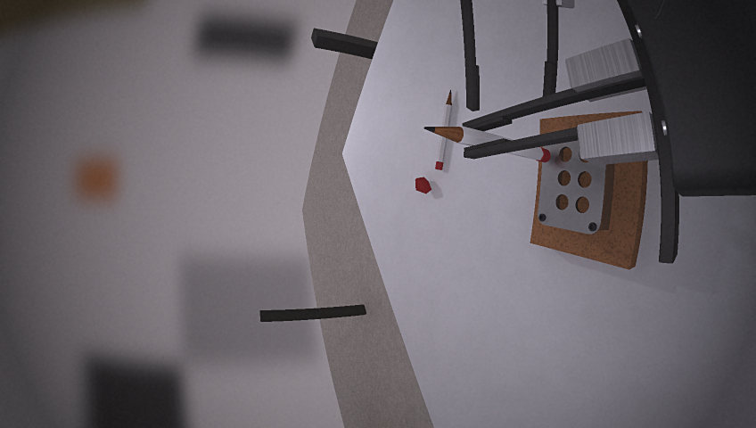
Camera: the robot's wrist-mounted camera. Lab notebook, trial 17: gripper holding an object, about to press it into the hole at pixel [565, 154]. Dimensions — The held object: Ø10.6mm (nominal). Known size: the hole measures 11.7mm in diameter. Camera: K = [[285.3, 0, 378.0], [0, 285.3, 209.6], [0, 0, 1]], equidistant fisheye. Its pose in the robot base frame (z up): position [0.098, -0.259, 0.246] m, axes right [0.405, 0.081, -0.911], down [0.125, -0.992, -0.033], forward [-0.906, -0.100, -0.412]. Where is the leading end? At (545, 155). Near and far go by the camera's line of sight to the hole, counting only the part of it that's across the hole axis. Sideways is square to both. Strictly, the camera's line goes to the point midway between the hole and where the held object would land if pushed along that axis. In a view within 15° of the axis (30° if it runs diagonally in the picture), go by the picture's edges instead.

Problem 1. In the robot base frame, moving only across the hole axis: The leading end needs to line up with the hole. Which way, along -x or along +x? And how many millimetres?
+x, 16 mm
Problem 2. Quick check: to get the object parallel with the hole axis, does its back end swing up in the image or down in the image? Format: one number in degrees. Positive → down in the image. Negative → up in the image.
-1.0
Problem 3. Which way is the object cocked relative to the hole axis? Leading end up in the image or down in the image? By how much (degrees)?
Up, 1.0°
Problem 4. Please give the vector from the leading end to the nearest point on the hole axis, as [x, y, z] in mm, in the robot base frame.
[15.6, 2.1, 0.0]
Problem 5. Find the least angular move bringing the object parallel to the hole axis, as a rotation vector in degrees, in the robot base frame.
[-2, -2, 0]
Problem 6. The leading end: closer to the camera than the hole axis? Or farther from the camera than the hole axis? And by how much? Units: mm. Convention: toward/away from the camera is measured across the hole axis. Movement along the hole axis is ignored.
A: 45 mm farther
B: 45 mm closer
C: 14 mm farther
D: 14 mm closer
C
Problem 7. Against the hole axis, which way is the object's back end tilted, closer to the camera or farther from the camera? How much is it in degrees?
Closer, 2.5°
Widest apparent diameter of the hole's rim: 15 px
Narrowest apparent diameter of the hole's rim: 13 px
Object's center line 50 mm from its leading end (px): (507, 145)
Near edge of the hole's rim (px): (571, 156)
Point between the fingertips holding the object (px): (468, 141)
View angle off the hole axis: 30.1°
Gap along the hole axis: 5 mm
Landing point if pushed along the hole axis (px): (548, 157)
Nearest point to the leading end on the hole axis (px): (562, 153)
